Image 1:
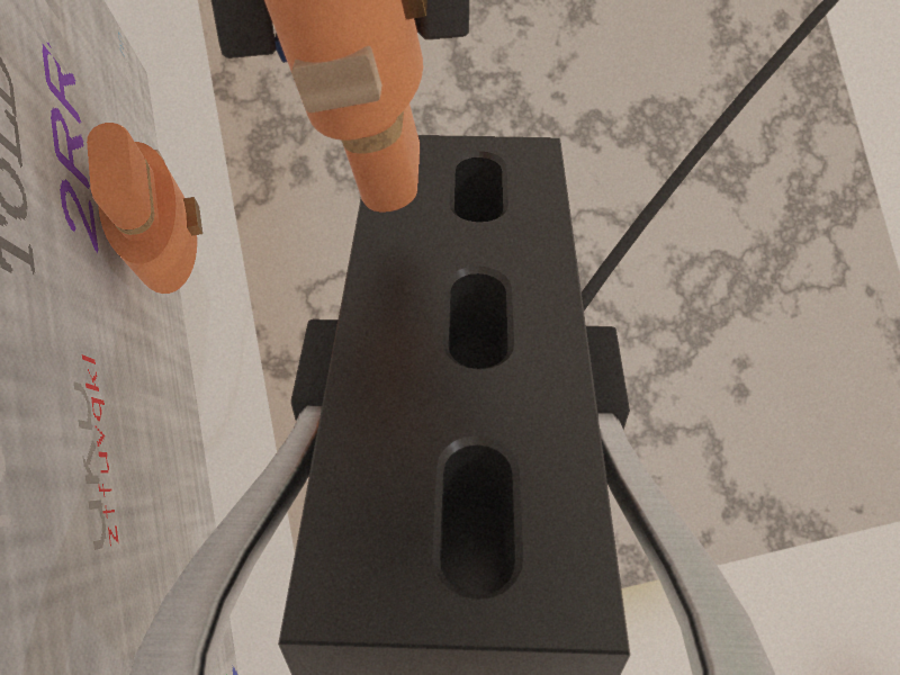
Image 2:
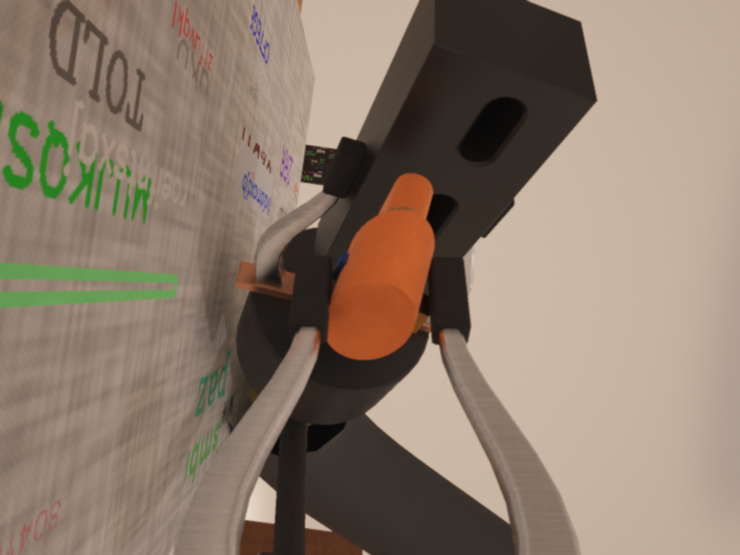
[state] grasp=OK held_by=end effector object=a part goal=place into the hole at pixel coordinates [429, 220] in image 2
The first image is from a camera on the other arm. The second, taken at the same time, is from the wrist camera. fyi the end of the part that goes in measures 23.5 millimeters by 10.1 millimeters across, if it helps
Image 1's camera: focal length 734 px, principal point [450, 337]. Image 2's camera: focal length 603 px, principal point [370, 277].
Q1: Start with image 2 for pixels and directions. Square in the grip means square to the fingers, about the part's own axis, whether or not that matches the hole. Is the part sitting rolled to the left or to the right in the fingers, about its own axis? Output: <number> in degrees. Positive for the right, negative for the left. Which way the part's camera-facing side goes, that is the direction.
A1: 19

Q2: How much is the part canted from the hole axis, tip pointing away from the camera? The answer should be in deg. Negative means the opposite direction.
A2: 4

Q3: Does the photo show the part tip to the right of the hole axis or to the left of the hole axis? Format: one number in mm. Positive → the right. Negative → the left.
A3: -7.2

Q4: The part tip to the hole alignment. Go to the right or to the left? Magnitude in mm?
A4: right, 7.2 mm

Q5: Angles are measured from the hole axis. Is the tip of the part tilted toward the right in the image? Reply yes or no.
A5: yes

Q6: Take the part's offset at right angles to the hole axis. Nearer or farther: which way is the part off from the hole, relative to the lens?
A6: Nearer

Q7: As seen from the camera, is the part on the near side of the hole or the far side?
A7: near
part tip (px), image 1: [392, 173]
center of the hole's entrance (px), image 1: [478, 314]
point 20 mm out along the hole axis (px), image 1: [482, 225]
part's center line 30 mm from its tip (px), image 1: [345, 12]
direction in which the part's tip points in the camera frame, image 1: [0.19, 0.67, 0.72]
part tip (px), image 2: [405, 202]
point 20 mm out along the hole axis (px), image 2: [428, 272]
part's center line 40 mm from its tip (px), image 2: [367, 324]
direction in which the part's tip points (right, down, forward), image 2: [0.25, -0.78, 0.58]
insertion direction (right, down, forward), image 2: [0.07, -0.83, 0.55]
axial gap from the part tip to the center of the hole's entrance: 14.8 mm
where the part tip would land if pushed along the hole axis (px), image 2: [407, 162]
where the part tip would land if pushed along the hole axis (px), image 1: [396, 236]

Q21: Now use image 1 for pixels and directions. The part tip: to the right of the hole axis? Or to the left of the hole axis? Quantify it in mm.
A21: left, 15.1 mm
